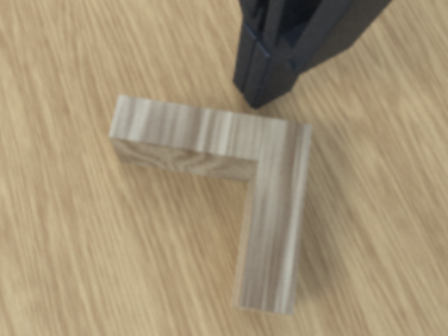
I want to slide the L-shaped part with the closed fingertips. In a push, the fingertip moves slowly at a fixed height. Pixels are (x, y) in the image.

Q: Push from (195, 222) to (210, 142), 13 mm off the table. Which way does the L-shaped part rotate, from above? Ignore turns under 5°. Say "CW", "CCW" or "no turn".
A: CW
